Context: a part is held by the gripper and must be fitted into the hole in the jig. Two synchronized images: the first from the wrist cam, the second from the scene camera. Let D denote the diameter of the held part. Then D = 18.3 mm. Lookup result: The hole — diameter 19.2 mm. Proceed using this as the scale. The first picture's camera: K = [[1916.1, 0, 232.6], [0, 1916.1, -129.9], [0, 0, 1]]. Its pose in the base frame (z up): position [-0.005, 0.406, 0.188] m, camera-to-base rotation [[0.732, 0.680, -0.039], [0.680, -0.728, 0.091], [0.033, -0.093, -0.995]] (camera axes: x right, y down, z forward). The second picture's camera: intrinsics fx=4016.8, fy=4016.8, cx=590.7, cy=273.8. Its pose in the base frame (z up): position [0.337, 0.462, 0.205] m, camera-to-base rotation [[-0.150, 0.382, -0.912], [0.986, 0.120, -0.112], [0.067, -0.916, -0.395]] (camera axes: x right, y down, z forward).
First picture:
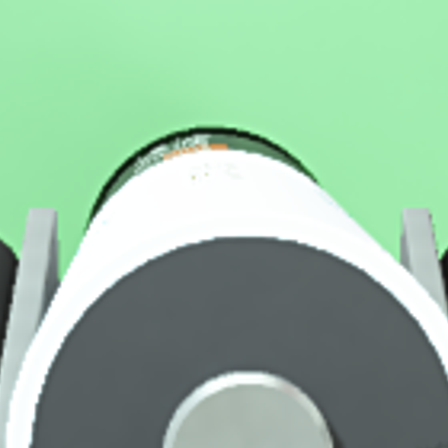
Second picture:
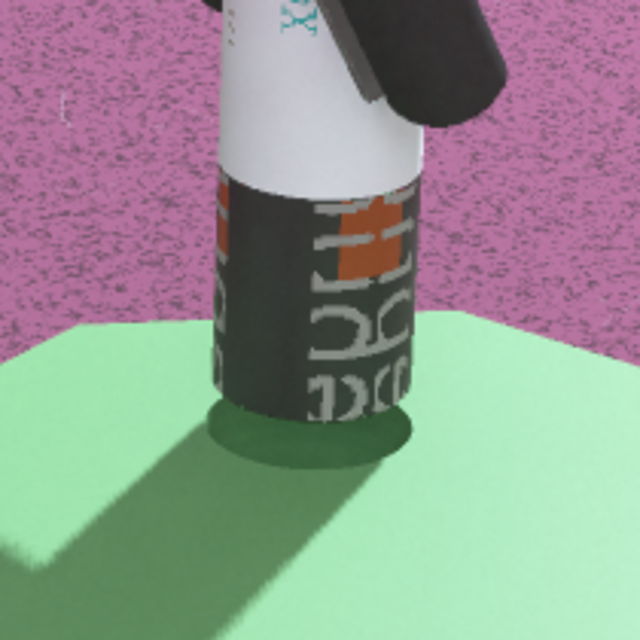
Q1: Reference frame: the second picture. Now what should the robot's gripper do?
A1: It's lined up and straight, so guide it straight in.
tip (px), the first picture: [214, 263]
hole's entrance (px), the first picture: [212, 257]
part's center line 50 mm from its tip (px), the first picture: [235, 385]
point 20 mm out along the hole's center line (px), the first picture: [219, 291]
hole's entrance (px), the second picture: [309, 423]
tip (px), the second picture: [311, 382]
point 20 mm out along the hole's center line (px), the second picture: [317, 224]
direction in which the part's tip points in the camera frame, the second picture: [-0.06, 0.92, 0.39]
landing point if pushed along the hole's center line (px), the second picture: [309, 424]
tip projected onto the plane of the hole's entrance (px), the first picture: [213, 256]
